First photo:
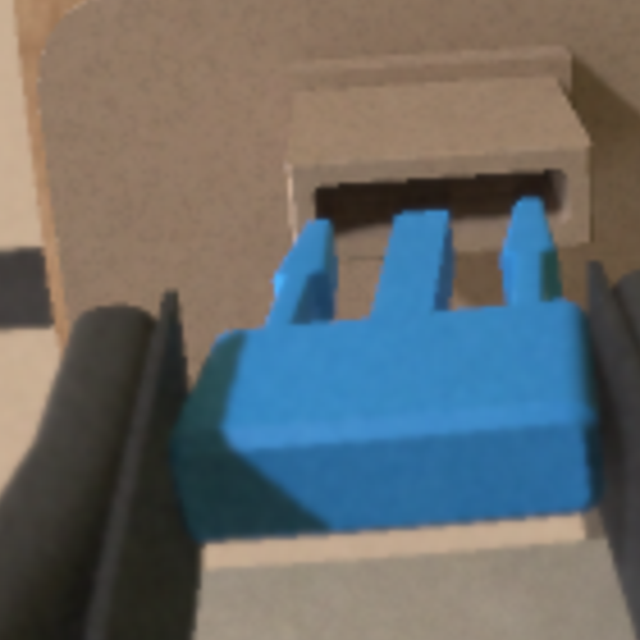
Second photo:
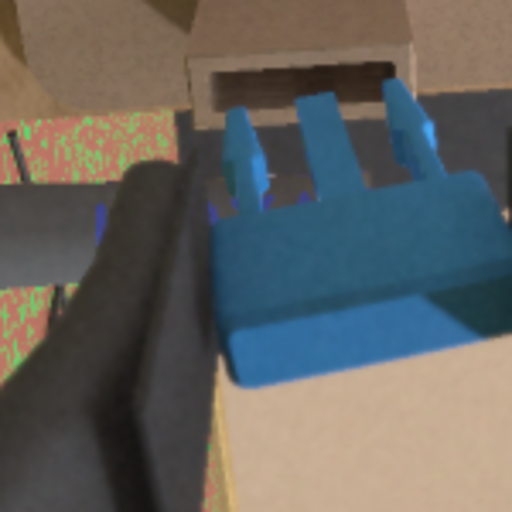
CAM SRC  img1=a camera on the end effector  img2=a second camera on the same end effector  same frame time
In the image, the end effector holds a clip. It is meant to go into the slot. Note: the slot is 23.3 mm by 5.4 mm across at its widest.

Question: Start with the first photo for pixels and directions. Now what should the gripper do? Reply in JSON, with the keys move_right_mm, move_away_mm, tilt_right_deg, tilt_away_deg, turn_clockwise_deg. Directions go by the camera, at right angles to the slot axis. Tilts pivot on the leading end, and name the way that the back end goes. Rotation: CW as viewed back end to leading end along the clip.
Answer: {"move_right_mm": 1.9, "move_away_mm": 0.1, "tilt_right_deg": 7, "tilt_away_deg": 0, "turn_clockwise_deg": 4}
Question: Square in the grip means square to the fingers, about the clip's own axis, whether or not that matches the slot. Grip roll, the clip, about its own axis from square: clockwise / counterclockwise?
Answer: counterclockwise
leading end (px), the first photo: [426, 236]
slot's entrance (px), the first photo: [442, 205]
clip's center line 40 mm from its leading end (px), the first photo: [385, 454]
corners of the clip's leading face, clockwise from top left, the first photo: [305, 221], [541, 197], [547, 252], [314, 274]
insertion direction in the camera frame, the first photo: [-0.14, -0.29, 0.95]
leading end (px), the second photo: [316, 112]
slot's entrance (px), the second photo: [301, 87]
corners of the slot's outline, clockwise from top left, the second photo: [204, 73], [395, 60], [397, 100], [209, 113]
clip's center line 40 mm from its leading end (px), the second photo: [374, 307]
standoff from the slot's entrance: 8 mm
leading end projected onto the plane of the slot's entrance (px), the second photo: [316, 84]
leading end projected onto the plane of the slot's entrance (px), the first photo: [421, 208]
